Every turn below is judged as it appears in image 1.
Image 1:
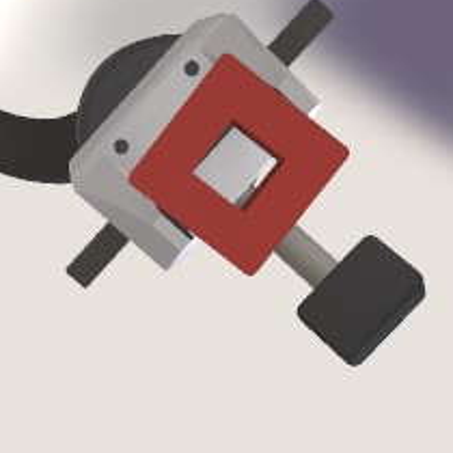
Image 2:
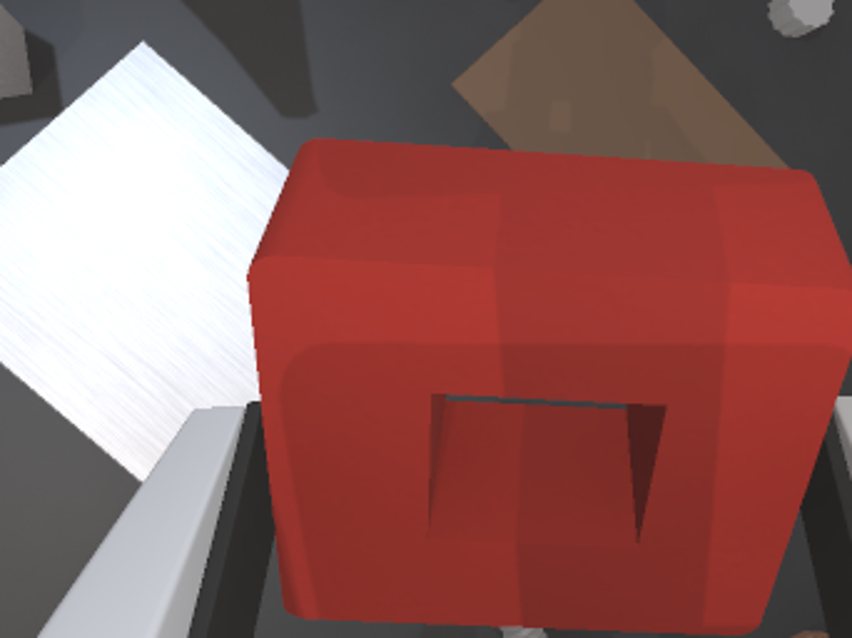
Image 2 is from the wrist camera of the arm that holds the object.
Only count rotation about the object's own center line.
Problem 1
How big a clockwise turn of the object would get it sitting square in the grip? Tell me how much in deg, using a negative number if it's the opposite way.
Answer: 5

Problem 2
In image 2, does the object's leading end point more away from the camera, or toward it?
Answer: away

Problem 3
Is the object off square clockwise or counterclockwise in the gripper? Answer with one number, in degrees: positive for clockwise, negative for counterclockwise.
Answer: -5
